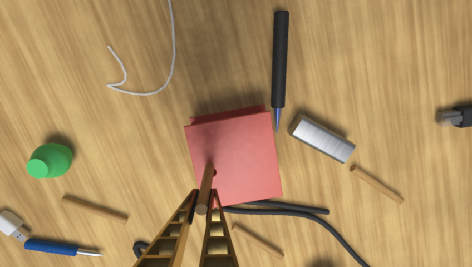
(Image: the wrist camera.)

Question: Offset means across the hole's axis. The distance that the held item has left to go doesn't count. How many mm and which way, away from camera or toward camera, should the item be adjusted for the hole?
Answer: 4 mm away from the camera.
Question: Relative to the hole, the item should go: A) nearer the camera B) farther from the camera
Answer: B
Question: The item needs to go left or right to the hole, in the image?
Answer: Right
